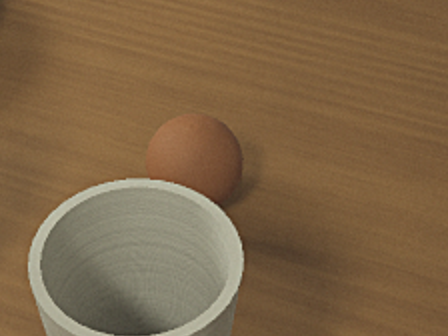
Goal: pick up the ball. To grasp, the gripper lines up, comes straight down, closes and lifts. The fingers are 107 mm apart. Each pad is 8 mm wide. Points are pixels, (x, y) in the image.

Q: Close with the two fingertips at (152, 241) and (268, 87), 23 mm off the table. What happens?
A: It's held firmly, and lifts cleanly.
